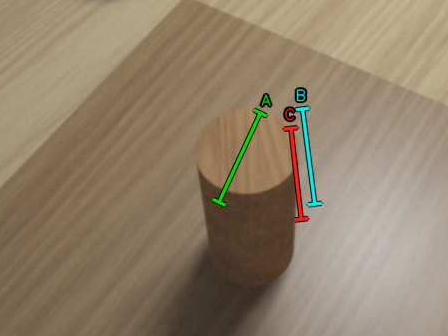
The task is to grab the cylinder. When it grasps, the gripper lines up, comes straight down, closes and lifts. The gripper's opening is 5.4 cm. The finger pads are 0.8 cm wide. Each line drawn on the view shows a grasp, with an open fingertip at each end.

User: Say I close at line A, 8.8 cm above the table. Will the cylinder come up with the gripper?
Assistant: Yes.
